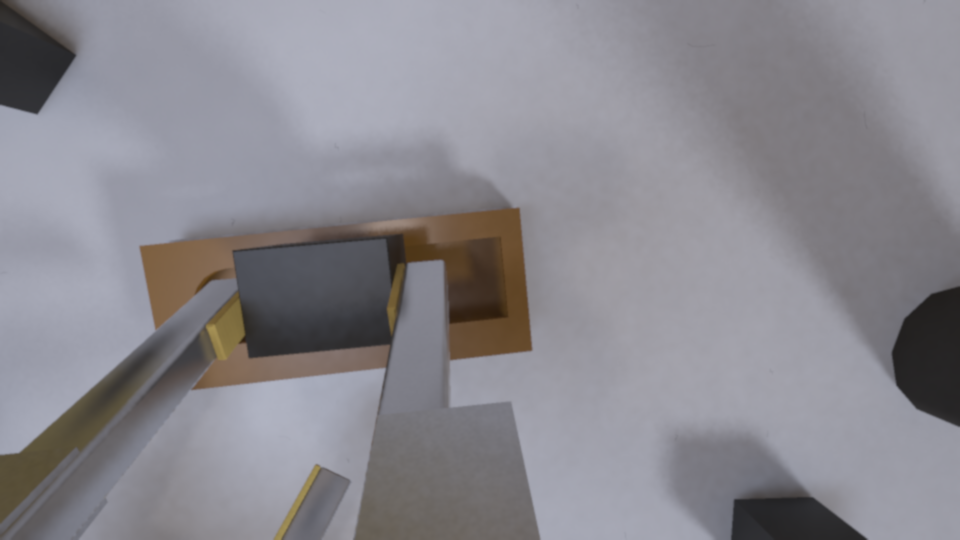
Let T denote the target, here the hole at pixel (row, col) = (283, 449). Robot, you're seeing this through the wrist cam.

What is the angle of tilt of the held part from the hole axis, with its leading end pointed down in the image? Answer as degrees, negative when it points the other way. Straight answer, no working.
0
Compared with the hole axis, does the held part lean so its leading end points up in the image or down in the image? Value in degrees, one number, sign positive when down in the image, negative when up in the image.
0
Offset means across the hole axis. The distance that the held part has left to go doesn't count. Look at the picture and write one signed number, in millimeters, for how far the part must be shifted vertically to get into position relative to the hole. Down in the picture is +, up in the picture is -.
+3.3 mm
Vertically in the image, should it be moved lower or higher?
Lower
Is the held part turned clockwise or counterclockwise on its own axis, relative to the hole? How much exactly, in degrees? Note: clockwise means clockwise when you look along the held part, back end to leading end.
1° clockwise
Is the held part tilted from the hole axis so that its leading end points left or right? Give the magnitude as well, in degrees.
0°
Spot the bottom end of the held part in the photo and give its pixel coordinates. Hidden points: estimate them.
(349, 280)
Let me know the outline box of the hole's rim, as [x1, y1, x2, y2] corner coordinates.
[388, 236, 508, 329]
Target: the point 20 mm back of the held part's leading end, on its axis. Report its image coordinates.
(335, 288)
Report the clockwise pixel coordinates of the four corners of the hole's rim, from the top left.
(388, 248), (500, 236), (508, 317), (398, 329)
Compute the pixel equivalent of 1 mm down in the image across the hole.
2.4
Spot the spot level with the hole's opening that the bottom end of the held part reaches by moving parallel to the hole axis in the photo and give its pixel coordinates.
(358, 275)
